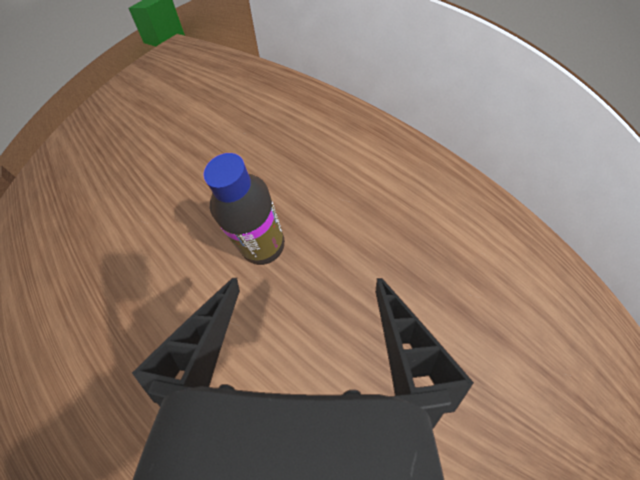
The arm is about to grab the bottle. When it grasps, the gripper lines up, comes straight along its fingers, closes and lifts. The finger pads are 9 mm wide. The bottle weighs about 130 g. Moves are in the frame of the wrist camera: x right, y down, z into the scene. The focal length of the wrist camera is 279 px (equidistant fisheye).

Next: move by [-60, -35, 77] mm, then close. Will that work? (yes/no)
yes

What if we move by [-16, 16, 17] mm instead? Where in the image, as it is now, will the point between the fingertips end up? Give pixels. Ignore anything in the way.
[281, 307]

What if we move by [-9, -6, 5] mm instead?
[289, 272]
